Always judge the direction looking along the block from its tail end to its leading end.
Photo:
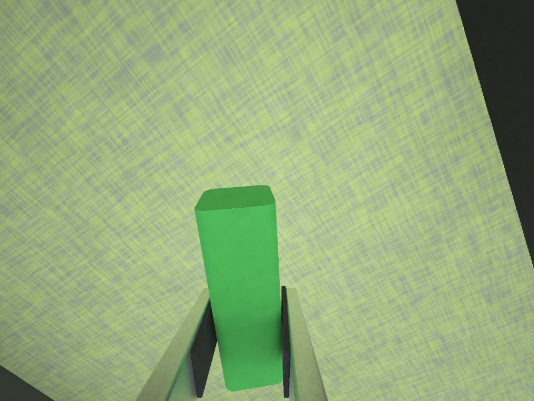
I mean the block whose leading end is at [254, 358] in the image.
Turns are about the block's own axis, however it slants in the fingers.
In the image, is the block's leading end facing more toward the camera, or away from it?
Away
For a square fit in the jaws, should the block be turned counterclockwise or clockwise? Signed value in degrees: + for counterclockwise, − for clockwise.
-7.2
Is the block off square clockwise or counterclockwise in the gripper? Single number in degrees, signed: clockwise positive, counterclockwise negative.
-7.2
